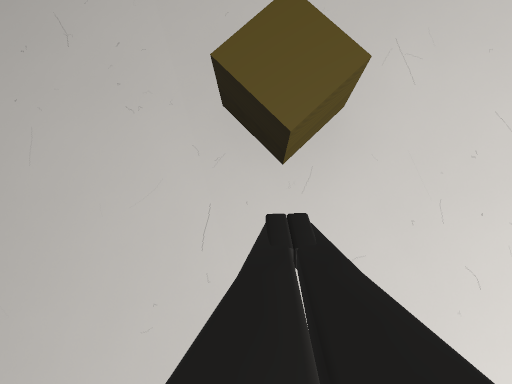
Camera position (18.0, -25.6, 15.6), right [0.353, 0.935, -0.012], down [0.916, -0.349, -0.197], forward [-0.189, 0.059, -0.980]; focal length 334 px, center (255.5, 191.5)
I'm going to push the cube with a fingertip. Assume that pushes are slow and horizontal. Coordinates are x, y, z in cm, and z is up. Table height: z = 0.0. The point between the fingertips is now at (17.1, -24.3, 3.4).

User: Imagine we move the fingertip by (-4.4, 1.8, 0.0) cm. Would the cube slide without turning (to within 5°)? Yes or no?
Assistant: Yes

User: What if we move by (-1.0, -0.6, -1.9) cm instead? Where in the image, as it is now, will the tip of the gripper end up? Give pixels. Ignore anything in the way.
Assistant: (260, 211)

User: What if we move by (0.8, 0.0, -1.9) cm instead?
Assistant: (290, 245)

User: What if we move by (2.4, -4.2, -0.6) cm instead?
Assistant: (200, 326)

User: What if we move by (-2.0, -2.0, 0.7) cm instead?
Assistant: (213, 186)

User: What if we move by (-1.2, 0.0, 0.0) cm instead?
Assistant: (274, 192)

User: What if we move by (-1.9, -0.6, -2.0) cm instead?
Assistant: (254, 189)
